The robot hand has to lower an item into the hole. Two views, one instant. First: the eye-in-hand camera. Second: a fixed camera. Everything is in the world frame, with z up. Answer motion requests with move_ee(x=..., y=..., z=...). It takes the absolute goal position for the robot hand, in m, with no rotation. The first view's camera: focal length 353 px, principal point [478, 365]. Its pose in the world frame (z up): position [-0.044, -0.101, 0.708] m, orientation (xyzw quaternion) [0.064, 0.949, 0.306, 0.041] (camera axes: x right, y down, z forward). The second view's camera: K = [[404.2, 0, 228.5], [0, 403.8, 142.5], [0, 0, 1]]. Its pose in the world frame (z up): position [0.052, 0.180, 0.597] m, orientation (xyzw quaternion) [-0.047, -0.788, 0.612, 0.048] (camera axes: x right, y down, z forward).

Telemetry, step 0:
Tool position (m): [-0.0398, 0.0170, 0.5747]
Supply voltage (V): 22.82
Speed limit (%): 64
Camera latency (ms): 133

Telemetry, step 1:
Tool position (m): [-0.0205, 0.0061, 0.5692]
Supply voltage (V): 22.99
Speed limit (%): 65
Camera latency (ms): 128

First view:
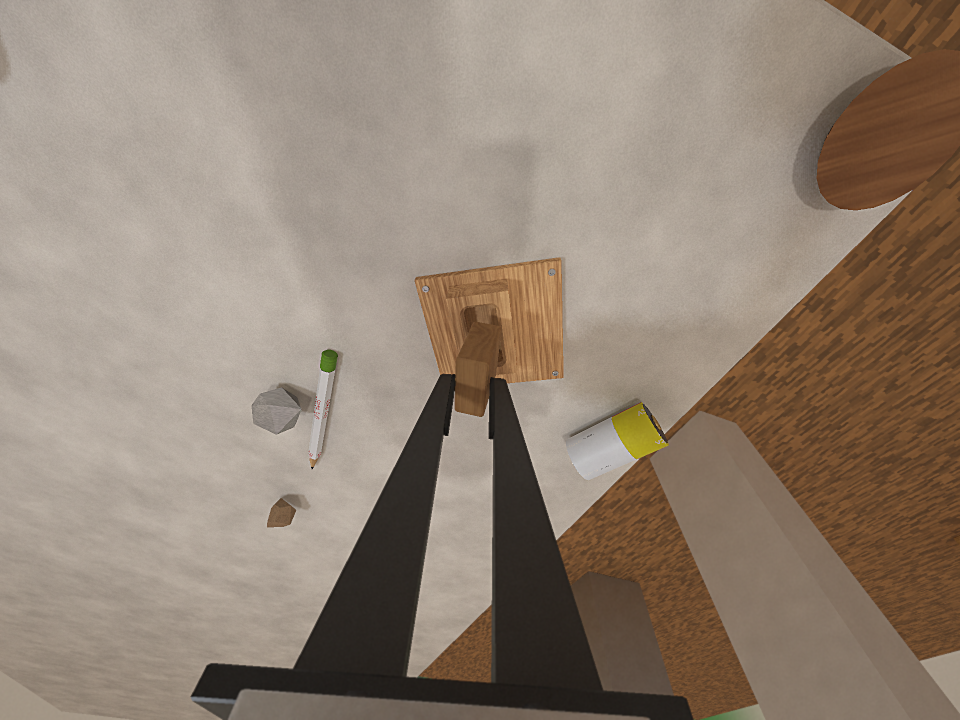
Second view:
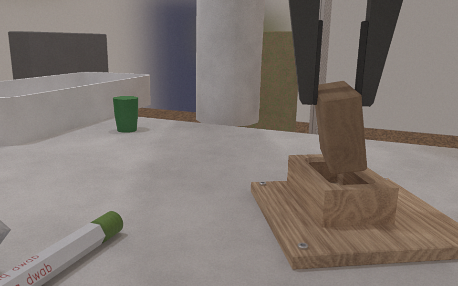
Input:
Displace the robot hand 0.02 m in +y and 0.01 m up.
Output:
move_ee(x=-0.0205, y=0.0261, z=0.5792)

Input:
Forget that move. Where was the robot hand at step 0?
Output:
[-0.0398, 0.0170, 0.5747]
